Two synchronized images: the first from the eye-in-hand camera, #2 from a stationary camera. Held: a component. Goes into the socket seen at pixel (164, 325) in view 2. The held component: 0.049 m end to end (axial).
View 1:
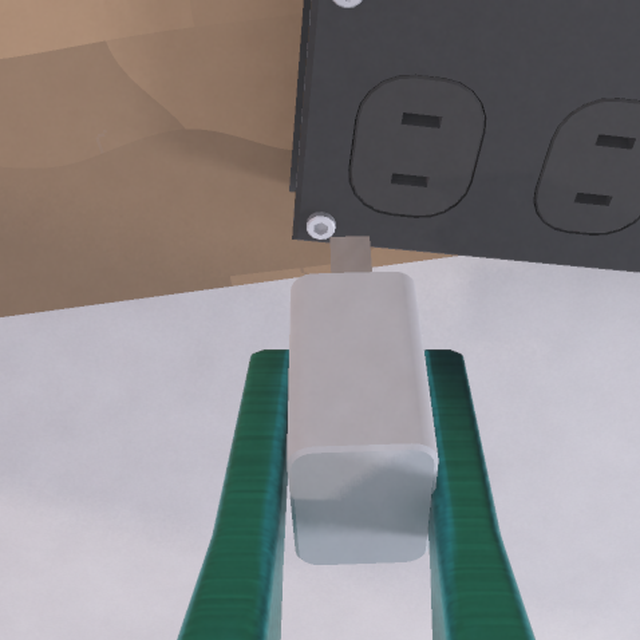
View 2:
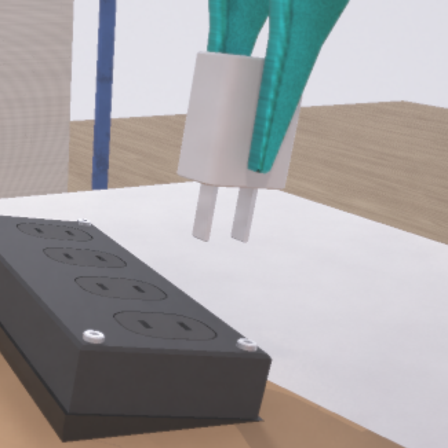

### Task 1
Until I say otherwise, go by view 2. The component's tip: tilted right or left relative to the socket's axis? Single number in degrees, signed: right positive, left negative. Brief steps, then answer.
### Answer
Tip at (219, 239)
30 mm back along its center line: (239, 130)
If it were straight, that would be at (243, 130)
The difference has a component of 4.0 px left
At about 3.84 px/mm, that's 4.0 / 3.84 = 1.0 mm
Its tail end leans asin(1.0 / 30) = 2° that way, so its tip points right
Answer: 2
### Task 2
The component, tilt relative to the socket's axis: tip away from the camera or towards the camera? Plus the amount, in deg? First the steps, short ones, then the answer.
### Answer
If it were straight, the component would be seen about 79° from end-on
It's seen about 80° from end-on
Its tail end leans 80 - 79 = 1° away from the camera, so its tip points towards the camera
Answer: Towards, 1°
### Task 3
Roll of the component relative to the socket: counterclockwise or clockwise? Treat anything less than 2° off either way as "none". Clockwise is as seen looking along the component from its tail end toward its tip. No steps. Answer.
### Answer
Counterclockwise
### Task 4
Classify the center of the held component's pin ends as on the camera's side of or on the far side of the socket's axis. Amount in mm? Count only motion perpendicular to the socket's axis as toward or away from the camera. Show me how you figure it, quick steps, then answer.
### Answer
View 2: tip at (219, 239), socket at (164, 325)
View 1: tip at (350, 270), socket at (415, 151)
Let g be the gap along the axis, d the offset away from view 2's camera, and s the offset to the right in view 2
s ≈ 10.0 mm
In view 2 it looks 26.1 mm out along the axis: 0.96 g + 0.28 d = 26.1
In view 1 it looks -12.5 mm across the axis (right is positive): 0.74 d - 0.67 s = -12.5
Solving: g = 29.5 mm, d = -7.8 mm
Answer: Camera's side, 7.8 mm
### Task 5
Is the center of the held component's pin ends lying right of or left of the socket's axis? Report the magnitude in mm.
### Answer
Right, 10.0 mm
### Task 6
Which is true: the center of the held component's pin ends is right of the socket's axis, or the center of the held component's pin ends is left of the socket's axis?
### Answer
Right
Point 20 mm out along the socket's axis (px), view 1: (421, 216)
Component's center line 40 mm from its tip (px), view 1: (359, 457)
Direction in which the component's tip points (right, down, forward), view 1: [-0.04, -0.73, 0.68]
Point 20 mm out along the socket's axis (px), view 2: (178, 260)
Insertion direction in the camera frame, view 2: [-0.14, 0.94, 0.32]
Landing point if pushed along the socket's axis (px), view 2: (197, 340)
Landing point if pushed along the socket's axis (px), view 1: (350, 168)
